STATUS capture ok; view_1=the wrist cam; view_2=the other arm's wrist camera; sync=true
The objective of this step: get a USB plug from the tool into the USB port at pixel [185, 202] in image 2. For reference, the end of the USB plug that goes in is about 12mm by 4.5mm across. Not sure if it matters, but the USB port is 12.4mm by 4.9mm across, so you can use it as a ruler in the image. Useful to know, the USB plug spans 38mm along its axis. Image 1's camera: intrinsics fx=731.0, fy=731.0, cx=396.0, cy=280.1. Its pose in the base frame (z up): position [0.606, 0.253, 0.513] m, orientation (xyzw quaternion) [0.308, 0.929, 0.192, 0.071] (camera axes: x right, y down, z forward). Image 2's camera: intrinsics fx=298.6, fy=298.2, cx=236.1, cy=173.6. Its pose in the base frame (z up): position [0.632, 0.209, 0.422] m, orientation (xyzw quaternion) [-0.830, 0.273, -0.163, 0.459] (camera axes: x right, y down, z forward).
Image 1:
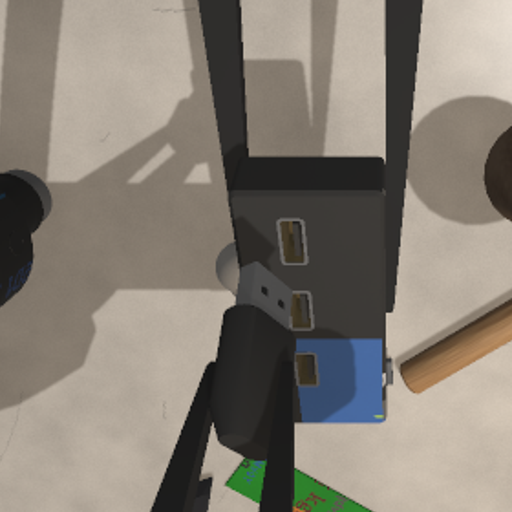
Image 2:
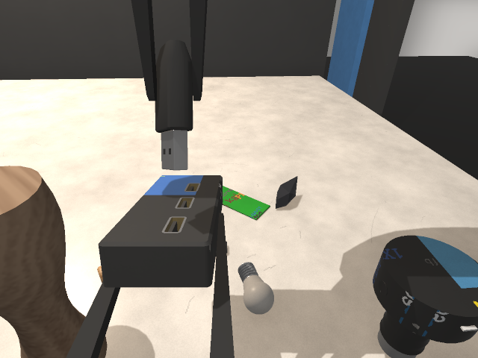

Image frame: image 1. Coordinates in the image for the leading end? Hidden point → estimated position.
[267, 279]
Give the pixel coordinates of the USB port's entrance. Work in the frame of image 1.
[300, 311]
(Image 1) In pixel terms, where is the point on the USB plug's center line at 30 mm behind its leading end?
[250, 407]
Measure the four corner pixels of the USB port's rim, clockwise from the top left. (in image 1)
[288, 293], [307, 293], [311, 328], [292, 328]
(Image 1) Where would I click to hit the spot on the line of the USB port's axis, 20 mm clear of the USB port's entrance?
[292, 368]
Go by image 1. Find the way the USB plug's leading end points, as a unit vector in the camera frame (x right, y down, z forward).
[-0.01, -0.79, 0.61]
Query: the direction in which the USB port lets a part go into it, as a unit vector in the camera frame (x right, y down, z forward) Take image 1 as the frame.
[-0.01, -0.65, 0.76]
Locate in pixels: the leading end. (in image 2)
[174, 169]
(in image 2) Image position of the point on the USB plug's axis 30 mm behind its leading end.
[172, 73]
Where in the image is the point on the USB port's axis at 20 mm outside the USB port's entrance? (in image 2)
[183, 157]
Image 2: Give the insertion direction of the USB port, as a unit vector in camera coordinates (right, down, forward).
[0.00, 0.97, 0.26]
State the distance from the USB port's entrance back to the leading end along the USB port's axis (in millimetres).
22.2 mm
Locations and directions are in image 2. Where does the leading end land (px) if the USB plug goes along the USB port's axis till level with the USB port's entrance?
[177, 233]
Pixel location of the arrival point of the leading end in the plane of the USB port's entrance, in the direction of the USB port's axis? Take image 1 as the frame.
[279, 217]
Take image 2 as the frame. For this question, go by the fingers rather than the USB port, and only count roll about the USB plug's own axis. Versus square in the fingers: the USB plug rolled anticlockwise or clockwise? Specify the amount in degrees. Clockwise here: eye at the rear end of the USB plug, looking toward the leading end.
Anticlockwise, 31.6 degrees
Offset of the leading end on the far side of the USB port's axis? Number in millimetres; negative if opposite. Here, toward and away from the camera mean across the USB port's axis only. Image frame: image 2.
-29.7
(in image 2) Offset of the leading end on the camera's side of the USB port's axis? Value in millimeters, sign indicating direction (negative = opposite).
29.7
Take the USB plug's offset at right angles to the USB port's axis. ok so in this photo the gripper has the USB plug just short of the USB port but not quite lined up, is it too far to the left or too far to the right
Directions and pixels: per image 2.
too far to the left
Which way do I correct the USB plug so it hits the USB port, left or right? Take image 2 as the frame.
right
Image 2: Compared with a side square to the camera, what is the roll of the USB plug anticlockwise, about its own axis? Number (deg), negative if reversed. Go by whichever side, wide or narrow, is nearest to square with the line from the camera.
19.8
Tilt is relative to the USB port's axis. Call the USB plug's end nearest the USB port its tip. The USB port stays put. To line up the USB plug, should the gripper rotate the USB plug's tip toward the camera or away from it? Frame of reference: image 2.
Rotate the tip 11.4° away from the camera.
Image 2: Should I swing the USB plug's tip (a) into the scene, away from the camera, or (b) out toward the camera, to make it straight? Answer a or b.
a
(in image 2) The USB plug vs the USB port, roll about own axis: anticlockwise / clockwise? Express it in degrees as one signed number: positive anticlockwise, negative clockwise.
31.6
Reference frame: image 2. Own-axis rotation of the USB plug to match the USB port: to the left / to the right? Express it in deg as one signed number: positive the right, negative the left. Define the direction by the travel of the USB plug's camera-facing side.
-31.6
